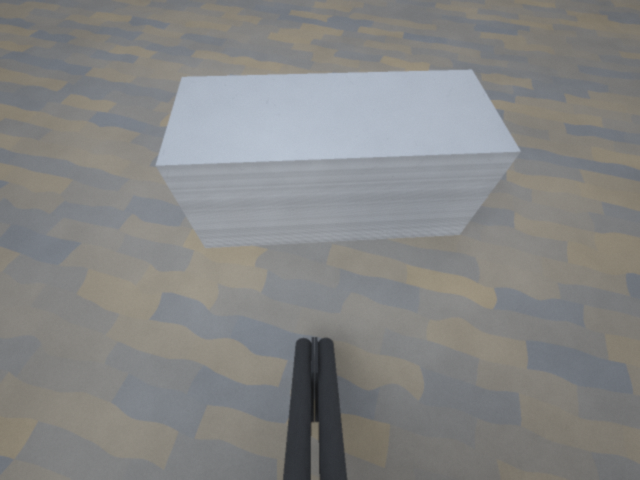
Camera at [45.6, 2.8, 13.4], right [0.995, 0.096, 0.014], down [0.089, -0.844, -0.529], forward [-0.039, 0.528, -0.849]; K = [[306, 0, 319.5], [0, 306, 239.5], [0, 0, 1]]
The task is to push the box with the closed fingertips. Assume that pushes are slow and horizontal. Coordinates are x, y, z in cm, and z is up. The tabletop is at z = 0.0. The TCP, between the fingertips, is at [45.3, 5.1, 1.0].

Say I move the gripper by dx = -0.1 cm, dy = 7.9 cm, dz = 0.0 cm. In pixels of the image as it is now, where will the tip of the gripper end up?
[329, 199]

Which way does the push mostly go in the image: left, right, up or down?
up

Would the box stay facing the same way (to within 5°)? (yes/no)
yes

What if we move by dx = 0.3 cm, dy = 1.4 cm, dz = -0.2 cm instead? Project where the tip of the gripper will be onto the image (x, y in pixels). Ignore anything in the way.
[325, 326]
